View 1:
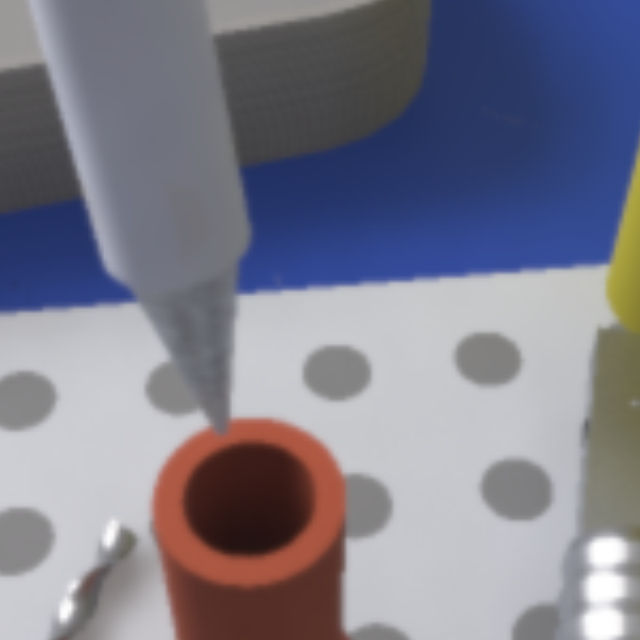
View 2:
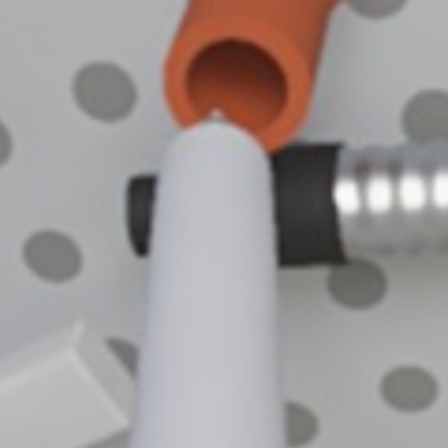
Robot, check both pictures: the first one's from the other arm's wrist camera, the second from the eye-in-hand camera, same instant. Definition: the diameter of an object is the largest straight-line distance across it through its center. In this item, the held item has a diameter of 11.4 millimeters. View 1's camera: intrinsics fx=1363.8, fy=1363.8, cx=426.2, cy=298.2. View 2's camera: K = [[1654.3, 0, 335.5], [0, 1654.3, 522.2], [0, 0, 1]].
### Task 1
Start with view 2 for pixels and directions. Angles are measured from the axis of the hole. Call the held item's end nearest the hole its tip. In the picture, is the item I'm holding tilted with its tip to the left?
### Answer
Yes
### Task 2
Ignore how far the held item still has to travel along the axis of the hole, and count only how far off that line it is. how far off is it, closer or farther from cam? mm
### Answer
closer, 2 mm
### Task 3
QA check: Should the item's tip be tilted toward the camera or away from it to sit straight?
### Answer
The tip should be tilted 12.1° toward the camera.
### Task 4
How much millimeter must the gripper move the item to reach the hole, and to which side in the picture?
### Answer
1 mm to the right
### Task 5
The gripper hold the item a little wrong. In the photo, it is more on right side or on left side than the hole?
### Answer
Left side
